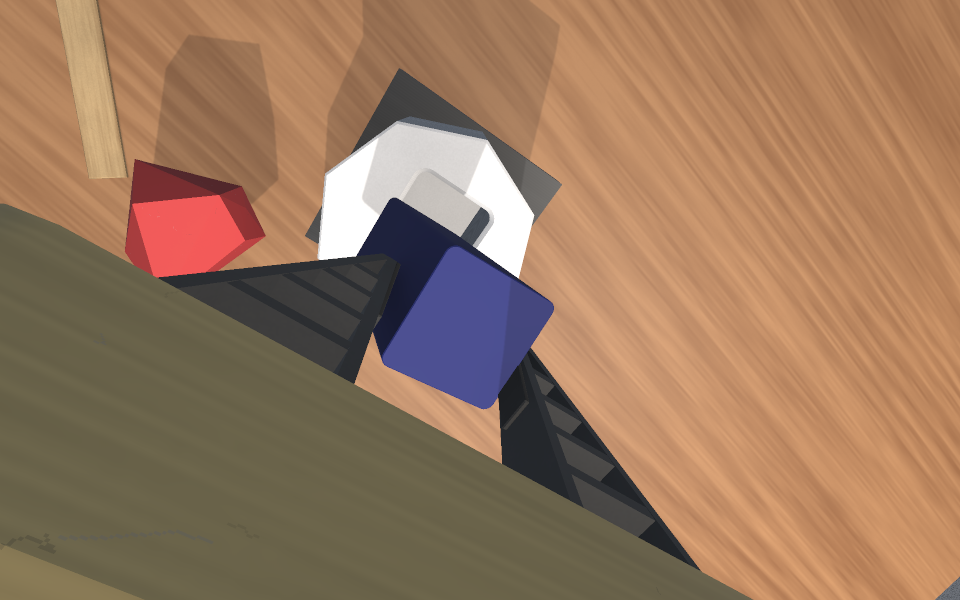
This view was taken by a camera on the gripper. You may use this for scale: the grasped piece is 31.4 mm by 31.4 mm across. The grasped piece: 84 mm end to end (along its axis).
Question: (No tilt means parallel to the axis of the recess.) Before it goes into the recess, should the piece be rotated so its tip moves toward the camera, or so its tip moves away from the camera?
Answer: It should be rotated so its tip moves toward the camera.
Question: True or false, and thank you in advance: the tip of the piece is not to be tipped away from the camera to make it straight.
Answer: True
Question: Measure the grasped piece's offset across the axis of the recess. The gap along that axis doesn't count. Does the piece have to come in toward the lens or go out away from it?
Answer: in
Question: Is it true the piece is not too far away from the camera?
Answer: No
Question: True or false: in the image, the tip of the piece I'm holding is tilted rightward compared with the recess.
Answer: False
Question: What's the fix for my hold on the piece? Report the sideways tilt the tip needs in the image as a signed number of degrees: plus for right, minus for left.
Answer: 14.5°
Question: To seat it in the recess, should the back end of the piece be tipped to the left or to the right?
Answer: left
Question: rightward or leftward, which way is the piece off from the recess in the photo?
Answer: leftward
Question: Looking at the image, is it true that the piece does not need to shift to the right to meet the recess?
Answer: No
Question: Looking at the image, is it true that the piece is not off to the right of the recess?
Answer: Yes
